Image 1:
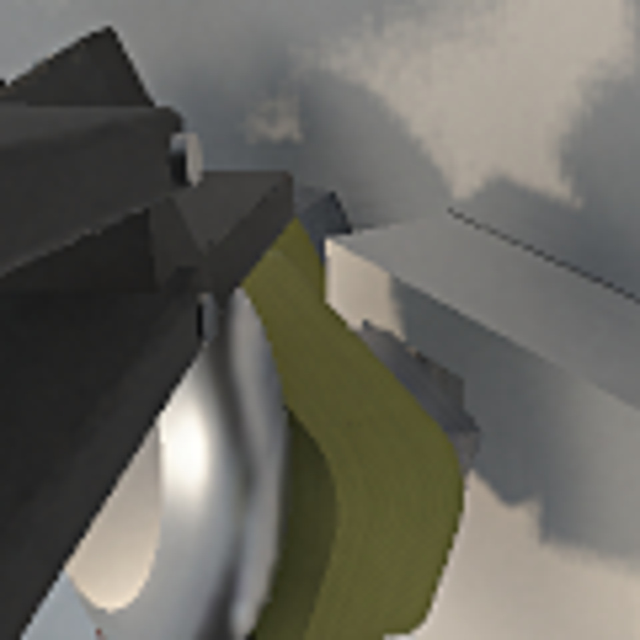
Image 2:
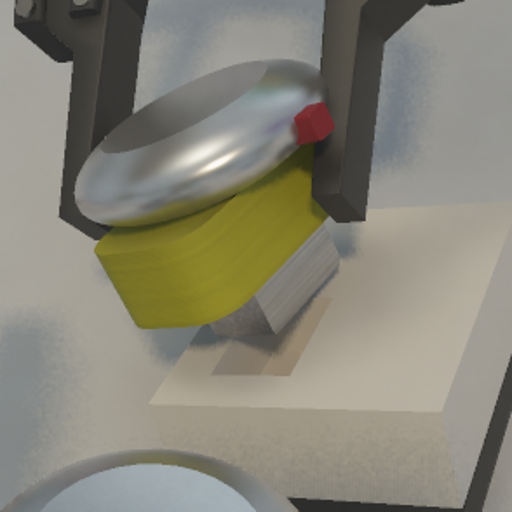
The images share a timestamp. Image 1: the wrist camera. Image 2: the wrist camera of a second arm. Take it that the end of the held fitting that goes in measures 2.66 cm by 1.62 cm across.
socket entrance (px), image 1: (412, 402)
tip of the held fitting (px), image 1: (420, 425)
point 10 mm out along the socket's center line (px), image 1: (351, 419)
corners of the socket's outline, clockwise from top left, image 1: (361, 317), (465, 380), (466, 491), (365, 421)
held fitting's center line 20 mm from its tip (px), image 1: (292, 438)
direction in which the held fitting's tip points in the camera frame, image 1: [0.74, -0.03, 0.68]
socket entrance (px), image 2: (273, 335)
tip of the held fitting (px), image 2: (280, 300)
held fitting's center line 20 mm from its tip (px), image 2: (239, 219)
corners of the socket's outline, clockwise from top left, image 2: (259, 298), (333, 297), (289, 375), (210, 374)
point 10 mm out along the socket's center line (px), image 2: (261, 294)
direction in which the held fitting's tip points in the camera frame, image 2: [0.43, 0.82, 0.37]
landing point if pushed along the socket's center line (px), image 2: (284, 314)
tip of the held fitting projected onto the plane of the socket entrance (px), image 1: (441, 419)
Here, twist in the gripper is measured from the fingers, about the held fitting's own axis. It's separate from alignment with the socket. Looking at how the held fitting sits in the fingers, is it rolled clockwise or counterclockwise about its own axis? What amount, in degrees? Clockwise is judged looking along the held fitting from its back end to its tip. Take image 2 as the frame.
16° clockwise
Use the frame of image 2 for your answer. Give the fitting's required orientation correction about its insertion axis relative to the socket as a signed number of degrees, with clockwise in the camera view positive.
-13°
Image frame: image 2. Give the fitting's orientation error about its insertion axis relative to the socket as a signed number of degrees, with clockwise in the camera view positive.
13°
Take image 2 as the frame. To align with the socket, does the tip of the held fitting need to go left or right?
left
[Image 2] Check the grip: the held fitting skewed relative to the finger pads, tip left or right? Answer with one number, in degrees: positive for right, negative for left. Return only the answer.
+11
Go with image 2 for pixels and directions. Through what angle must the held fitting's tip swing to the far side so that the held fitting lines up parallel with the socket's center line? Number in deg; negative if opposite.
+6
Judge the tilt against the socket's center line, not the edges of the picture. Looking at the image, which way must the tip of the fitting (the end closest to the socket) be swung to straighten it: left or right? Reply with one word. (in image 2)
left
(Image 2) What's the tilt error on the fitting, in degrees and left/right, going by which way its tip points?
10° right
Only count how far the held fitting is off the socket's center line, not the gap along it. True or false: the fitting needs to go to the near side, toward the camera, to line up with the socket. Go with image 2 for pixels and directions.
True
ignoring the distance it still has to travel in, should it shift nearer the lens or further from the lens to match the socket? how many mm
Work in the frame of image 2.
nearer the lens, 6.8 mm
